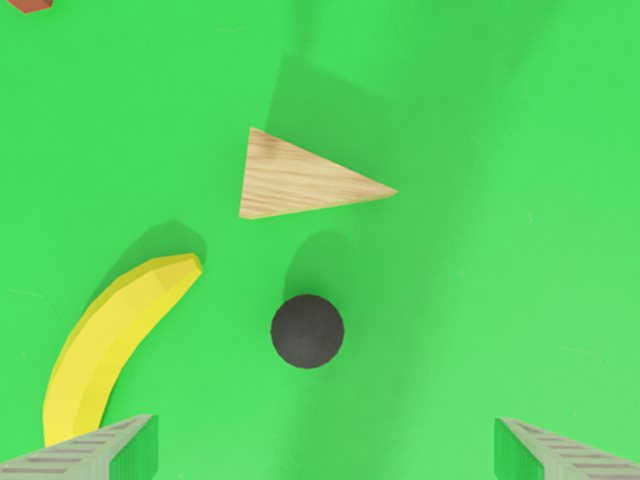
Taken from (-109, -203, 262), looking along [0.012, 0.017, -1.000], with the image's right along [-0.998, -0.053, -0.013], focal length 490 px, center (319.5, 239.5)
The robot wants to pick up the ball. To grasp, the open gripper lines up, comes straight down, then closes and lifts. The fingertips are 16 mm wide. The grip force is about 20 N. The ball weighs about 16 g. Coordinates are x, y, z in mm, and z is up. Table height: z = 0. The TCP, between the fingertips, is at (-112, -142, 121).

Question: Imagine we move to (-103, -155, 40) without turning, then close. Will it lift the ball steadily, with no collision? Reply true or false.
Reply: false

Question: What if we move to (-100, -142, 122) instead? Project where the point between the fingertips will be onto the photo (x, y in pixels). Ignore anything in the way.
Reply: (285, 443)

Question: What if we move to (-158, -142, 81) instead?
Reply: (449, 404)

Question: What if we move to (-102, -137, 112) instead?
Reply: (291, 442)
